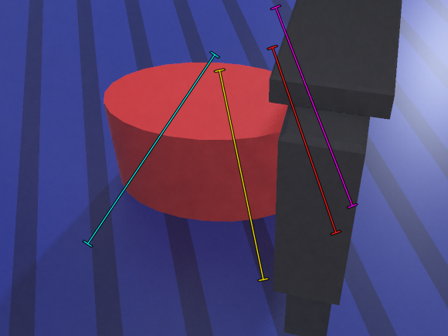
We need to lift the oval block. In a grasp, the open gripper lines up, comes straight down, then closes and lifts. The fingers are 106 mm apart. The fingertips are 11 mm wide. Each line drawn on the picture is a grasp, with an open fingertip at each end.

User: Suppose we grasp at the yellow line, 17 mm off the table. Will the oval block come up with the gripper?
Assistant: Yes.
